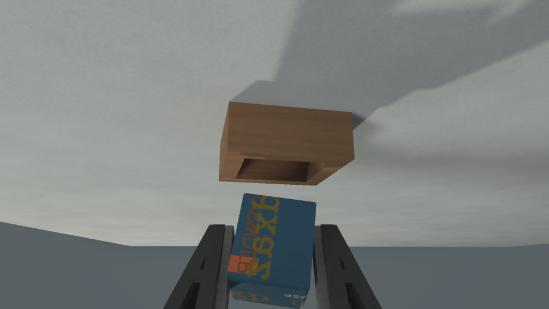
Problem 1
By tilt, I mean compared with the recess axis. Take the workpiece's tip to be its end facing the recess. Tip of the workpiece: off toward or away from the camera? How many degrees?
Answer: Away, 18°

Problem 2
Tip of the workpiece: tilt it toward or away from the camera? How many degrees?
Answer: Toward, 18°

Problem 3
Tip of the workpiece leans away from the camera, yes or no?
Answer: Yes

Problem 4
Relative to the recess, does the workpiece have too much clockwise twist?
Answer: No.

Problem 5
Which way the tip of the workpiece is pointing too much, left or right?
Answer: It points too much to the right.

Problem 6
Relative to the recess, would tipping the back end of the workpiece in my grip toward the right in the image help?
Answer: Yes

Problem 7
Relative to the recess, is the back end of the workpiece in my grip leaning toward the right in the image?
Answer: No
